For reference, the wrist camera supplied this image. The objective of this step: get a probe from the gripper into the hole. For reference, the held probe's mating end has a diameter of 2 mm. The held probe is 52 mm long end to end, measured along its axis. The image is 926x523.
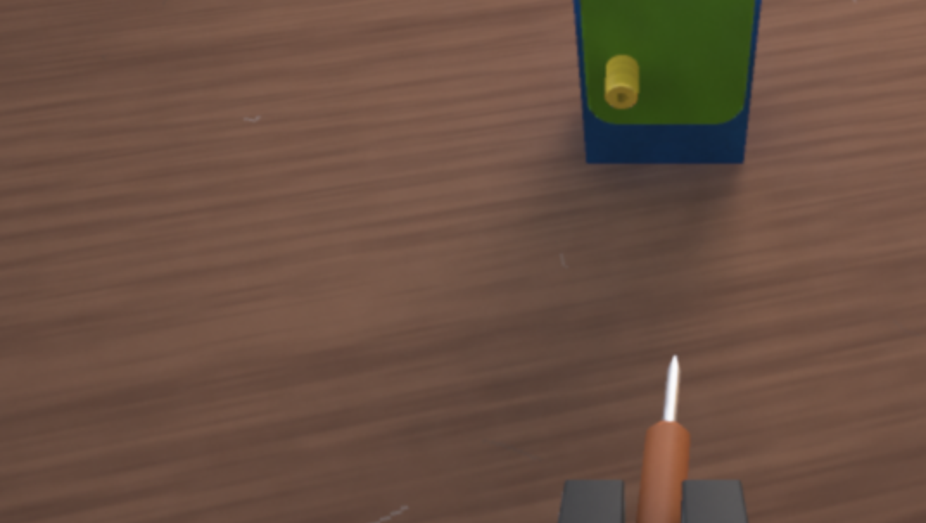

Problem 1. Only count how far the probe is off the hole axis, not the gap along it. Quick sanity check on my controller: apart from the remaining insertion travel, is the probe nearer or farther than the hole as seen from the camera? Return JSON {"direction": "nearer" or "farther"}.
{"direction": "nearer"}
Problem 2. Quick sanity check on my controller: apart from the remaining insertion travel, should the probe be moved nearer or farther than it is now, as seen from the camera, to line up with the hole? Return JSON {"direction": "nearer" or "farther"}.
{"direction": "farther"}
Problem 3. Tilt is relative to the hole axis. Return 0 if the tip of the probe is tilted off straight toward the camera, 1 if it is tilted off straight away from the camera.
1
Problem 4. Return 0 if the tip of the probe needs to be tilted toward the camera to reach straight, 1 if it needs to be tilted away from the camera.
0
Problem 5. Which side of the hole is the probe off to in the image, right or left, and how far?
Right, 11 mm
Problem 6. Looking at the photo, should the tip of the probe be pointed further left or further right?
It should be pointed further left.
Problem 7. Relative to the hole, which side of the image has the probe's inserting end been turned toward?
Right
